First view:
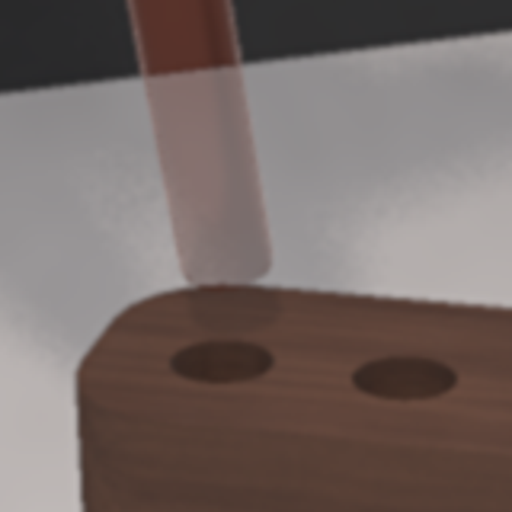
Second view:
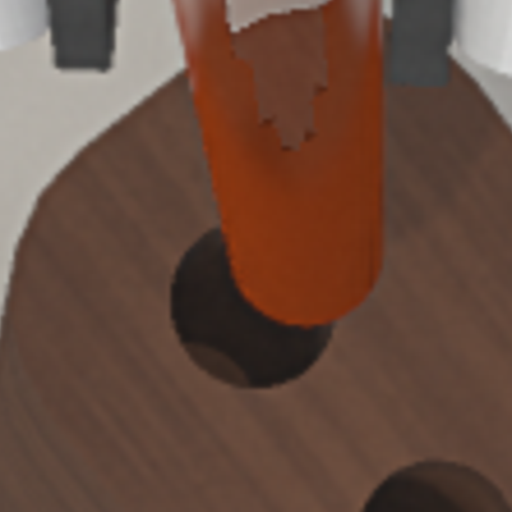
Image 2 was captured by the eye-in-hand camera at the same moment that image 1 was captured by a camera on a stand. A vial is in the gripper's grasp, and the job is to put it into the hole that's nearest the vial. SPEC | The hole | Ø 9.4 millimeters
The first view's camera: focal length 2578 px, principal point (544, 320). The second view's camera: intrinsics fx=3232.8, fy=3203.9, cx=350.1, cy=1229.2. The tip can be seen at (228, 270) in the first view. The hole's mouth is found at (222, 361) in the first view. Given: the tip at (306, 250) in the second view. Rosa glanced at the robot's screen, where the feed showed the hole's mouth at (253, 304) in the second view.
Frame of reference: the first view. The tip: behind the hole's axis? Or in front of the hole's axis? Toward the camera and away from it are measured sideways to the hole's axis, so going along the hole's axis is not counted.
Behind
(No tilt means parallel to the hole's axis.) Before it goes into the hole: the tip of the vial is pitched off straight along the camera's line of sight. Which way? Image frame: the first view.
Away from the lens
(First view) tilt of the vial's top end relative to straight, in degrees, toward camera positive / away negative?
+5°
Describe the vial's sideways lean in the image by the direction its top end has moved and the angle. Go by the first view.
Left, 8°
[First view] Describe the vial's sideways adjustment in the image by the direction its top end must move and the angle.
Right, 8°
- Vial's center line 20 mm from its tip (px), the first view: (191, 65)
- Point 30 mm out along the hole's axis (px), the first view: (214, 41)
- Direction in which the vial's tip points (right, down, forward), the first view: [0.10, 0.87, 0.48]
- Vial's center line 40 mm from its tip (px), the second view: (281, 27)
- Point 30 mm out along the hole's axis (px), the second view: (328, 179)
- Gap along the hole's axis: 8 mm
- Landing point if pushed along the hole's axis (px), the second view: (287, 280)
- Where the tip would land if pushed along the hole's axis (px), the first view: (230, 351)
